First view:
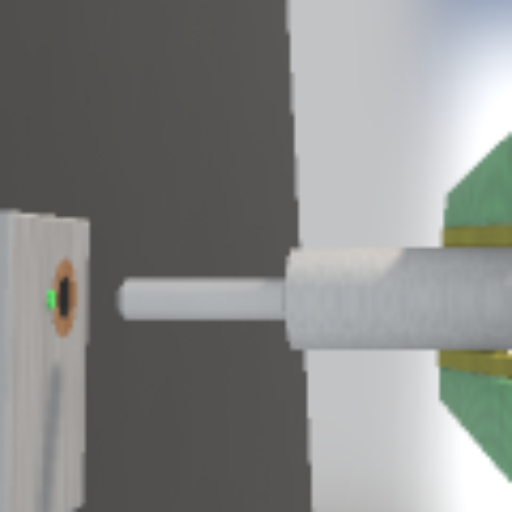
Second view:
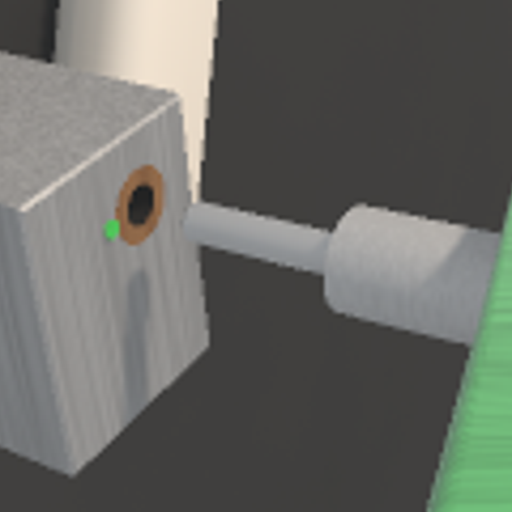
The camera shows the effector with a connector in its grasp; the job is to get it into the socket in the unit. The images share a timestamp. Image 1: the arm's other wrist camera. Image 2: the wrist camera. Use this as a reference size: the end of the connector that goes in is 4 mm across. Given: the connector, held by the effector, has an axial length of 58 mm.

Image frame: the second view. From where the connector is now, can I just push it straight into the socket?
Yes. It's lined up and straight, so guide it straight in.

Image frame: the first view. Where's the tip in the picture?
(120, 299)

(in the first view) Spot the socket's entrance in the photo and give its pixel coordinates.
(64, 297)

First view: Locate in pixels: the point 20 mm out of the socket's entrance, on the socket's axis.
(252, 304)

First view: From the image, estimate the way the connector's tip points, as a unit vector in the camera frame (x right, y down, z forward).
[-0.98, 0.00, 0.18]

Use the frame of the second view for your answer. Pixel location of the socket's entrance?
(140, 205)

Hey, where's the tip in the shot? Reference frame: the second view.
(190, 220)

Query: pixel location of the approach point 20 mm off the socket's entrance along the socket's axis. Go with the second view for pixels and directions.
(314, 252)

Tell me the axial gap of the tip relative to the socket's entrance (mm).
6.2 mm

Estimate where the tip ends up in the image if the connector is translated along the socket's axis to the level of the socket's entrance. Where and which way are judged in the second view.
(139, 205)

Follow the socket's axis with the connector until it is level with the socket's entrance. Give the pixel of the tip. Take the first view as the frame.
(63, 297)
